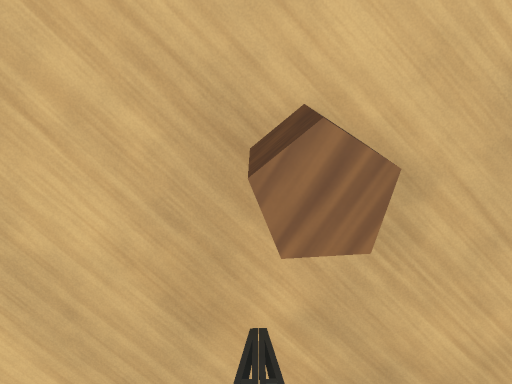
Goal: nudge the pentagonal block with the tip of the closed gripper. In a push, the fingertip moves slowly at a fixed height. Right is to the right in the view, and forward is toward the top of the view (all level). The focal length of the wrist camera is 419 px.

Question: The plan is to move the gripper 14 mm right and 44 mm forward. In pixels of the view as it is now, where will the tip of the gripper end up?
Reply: (303, 219)

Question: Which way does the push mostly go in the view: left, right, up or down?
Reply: up

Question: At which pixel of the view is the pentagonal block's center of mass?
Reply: (314, 177)

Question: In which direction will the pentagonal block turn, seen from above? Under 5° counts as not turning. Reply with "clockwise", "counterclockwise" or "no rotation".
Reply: no rotation

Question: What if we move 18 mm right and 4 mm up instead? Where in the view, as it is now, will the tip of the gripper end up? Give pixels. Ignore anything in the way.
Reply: (312, 344)
